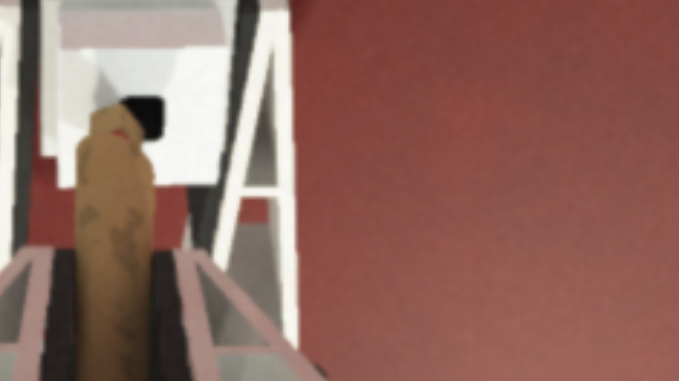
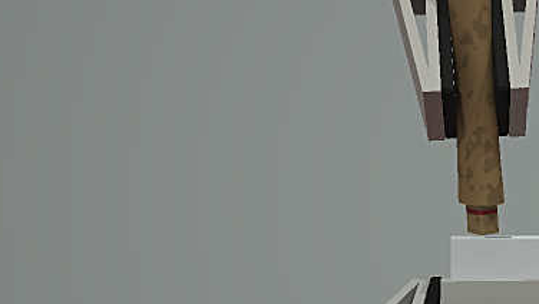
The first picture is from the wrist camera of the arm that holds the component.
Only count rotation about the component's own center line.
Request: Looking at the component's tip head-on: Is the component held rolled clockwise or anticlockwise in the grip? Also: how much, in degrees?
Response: 30° clockwise
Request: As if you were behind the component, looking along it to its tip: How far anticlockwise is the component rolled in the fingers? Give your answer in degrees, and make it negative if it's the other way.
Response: 30
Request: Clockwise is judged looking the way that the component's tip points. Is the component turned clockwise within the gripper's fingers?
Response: no
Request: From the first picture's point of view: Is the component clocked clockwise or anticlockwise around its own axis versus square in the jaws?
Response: anticlockwise
